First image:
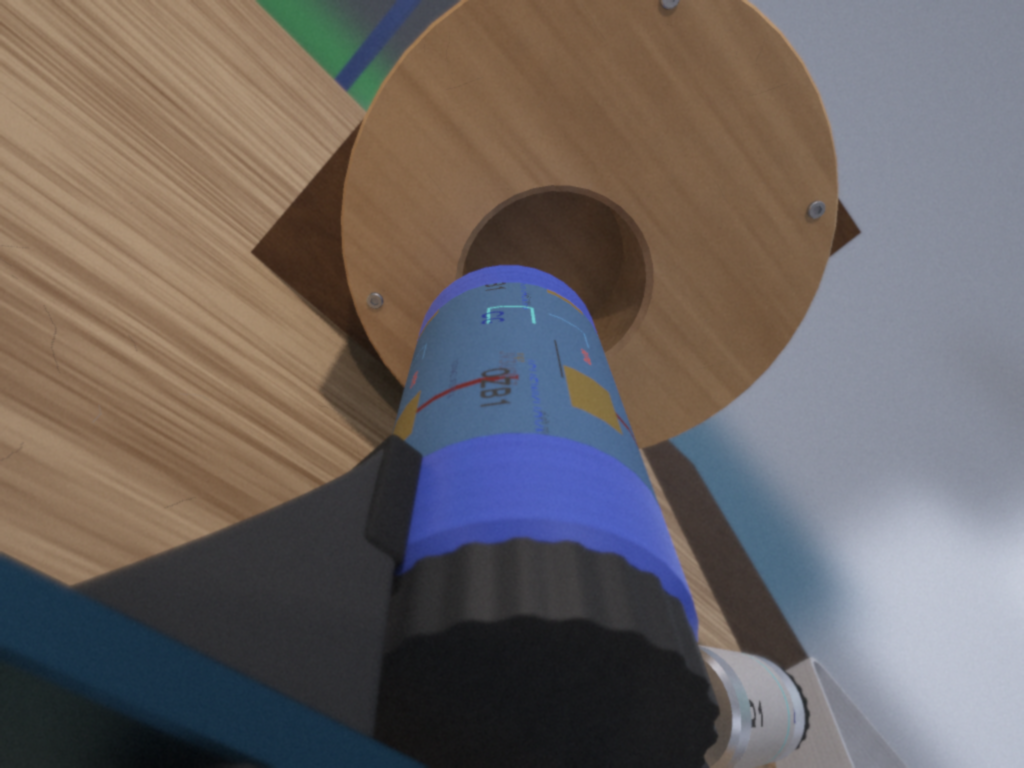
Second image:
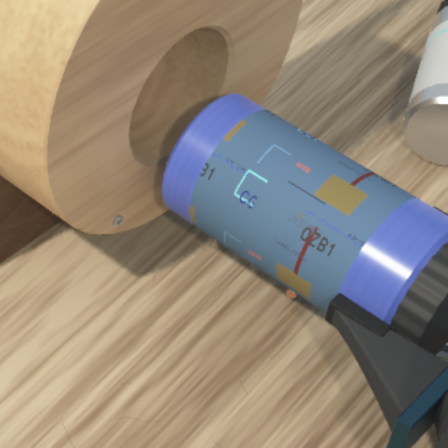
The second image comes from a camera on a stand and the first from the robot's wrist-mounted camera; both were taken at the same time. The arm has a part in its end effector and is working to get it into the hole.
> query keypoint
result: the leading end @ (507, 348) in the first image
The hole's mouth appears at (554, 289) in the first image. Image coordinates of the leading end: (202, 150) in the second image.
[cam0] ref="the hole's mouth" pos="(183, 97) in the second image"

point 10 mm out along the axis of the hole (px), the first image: (557, 298)
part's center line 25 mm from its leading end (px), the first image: (509, 388)
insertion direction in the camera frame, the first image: [-0.02, -0.45, 0.89]
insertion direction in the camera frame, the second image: [-0.67, -0.50, 0.55]
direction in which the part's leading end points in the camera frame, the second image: [-0.70, -0.51, 0.50]
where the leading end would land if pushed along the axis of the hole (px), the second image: (181, 137)
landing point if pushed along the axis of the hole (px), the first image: (506, 333)
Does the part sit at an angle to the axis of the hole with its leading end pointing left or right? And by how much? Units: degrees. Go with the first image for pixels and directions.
1 degree right
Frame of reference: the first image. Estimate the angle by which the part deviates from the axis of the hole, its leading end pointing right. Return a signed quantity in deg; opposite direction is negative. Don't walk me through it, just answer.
1
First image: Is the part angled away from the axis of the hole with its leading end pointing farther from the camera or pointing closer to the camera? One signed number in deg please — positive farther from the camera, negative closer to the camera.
-3
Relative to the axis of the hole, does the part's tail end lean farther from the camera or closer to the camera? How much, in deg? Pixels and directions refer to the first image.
3 degrees farther
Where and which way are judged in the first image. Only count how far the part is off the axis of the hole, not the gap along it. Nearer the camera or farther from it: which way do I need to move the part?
Nearer the camera.
